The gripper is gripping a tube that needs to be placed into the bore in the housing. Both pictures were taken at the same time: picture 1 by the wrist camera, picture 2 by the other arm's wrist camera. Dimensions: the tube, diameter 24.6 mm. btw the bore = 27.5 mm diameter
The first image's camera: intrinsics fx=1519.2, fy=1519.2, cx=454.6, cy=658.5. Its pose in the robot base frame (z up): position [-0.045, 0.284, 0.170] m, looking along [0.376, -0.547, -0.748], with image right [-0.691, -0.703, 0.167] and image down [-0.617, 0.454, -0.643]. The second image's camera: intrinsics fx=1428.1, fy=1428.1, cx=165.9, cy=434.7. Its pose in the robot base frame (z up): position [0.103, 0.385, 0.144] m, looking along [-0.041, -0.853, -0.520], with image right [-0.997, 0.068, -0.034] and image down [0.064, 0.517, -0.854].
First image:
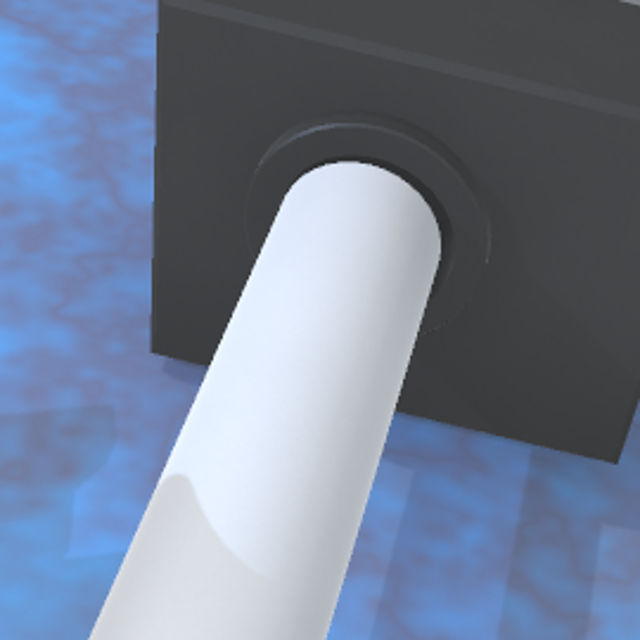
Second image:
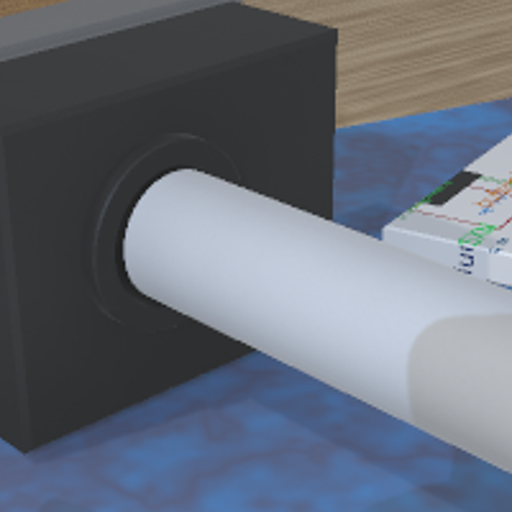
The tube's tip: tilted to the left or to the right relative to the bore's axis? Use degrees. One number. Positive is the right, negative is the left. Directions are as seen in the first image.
0
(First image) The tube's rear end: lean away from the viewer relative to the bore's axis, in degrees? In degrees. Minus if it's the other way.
0
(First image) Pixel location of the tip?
(359, 238)
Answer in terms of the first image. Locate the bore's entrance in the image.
(364, 239)
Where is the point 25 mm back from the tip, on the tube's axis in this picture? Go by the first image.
(323, 336)
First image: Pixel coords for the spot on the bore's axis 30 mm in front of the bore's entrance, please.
(321, 359)
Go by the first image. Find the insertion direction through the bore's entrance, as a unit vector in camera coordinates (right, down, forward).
[0.16, -0.73, 0.66]
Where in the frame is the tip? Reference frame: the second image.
(176, 235)
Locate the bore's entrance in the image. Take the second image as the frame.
(173, 237)
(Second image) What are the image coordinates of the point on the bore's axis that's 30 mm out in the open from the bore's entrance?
(286, 287)
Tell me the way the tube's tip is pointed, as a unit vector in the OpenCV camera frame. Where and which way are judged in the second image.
[-0.64, -0.37, 0.67]
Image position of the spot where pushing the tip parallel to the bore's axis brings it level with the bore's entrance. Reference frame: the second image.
(170, 232)
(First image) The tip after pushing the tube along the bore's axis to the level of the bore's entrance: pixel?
(361, 232)
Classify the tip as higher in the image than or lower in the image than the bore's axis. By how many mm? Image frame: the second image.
0.6 mm higher
